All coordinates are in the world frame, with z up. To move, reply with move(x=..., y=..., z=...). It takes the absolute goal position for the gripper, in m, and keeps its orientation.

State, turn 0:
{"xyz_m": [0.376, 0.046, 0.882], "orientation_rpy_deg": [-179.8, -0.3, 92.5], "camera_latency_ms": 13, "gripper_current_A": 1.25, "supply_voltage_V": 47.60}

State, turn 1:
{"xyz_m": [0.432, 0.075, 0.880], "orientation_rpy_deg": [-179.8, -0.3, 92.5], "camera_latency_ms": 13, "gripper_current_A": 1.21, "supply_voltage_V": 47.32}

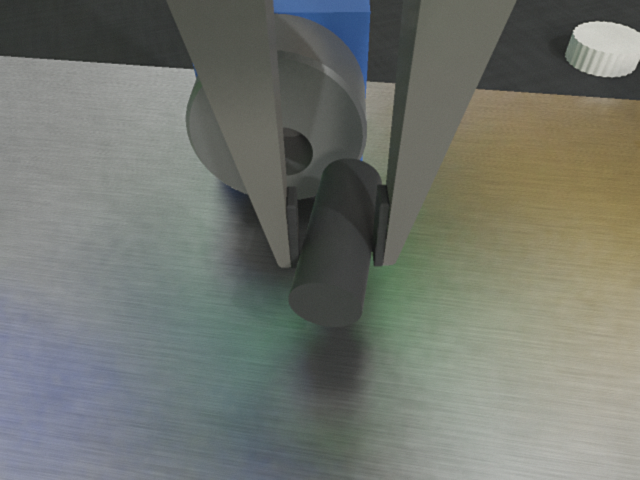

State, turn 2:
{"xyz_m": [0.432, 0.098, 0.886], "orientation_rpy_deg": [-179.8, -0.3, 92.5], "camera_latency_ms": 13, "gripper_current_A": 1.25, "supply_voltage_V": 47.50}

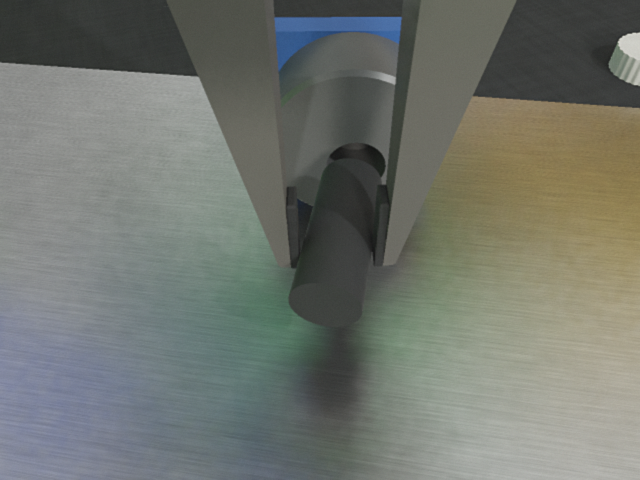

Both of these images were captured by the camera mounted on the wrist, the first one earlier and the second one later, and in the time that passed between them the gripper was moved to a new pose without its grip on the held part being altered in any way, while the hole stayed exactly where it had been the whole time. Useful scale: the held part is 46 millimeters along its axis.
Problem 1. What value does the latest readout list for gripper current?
1.25 A
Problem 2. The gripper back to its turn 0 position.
move(x=0.376, y=0.046, z=0.882)
